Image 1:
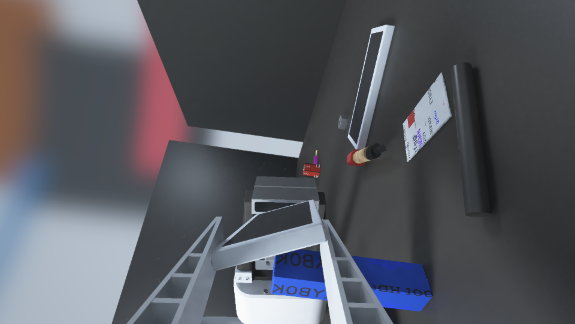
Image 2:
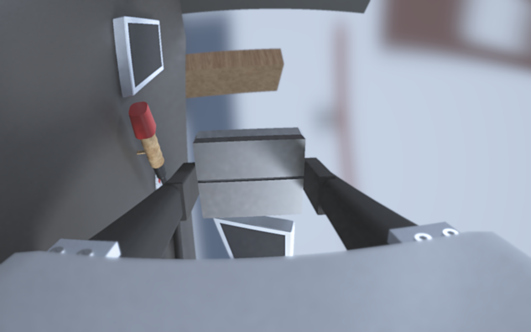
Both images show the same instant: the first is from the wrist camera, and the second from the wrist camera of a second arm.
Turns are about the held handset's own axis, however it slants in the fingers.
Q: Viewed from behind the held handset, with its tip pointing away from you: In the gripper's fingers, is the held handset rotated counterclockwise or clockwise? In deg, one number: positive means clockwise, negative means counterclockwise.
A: -17

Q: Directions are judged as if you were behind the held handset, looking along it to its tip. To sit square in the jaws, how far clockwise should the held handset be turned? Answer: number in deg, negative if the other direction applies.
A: +17

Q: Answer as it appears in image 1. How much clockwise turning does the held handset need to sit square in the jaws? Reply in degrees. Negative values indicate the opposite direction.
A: +17
